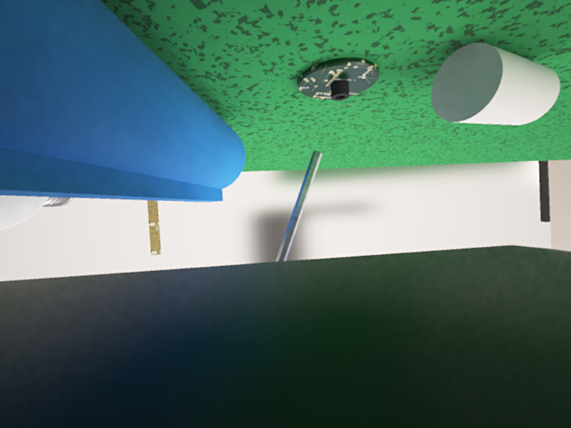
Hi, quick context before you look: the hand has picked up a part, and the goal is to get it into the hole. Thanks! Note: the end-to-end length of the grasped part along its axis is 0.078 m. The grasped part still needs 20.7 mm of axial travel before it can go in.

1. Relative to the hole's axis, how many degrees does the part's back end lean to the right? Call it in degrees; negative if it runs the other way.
-21.1

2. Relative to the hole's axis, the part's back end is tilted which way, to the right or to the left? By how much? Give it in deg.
left, 21.1°

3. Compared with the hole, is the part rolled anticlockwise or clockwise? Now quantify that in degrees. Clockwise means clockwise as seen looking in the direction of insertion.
Unclear from this view: somewhere between 25.0° clockwise and 24.0° anticlockwise. A closer look or another angle would help.

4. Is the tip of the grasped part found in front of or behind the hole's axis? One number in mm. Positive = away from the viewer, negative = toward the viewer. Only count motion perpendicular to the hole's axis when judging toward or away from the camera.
-6

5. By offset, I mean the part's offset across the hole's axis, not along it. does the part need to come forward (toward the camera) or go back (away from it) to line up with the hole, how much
back, 6 mm

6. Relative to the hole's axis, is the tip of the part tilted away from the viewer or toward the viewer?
away
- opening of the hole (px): (340, 97)
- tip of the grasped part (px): (317, 152)
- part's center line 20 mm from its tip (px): (299, 204)
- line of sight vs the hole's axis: 69.9°
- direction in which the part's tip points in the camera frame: [0.33, -0.94, 0.07]
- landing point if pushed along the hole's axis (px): (314, 94)
